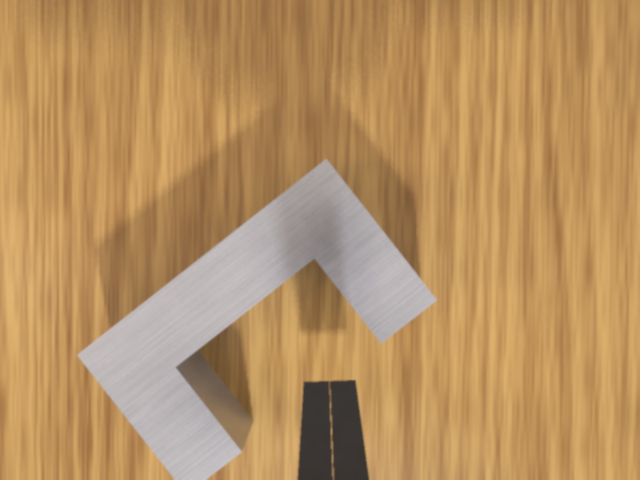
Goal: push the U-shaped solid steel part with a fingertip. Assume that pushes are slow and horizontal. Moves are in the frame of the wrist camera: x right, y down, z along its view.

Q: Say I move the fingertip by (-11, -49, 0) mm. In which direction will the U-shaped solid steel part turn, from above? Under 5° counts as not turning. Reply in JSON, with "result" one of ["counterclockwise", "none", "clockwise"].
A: {"result": "counterclockwise"}
